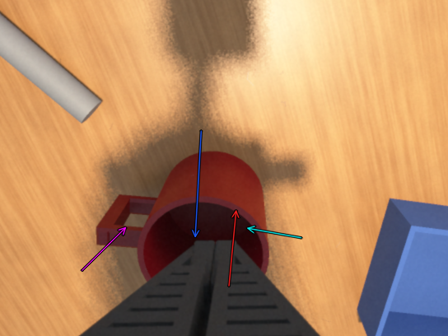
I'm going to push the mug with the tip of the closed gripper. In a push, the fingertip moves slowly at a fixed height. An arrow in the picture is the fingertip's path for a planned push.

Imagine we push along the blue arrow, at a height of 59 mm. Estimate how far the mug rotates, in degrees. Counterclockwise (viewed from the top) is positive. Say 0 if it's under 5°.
0
